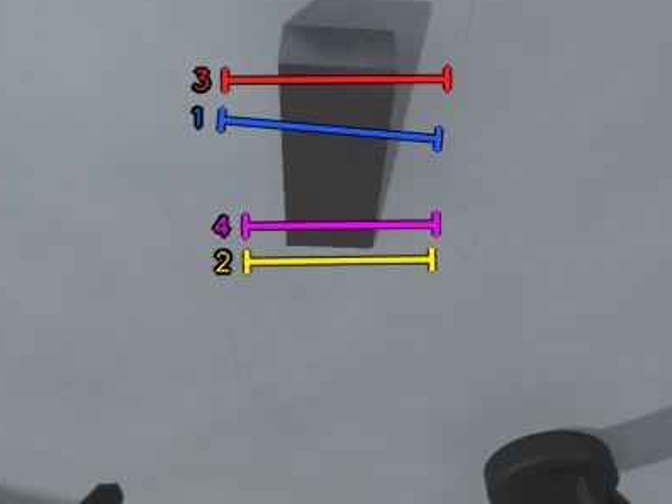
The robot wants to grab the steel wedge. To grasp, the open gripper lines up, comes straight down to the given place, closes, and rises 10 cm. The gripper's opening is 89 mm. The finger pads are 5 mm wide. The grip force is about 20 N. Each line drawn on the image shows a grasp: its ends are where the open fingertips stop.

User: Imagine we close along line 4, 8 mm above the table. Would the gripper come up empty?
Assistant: Yes.
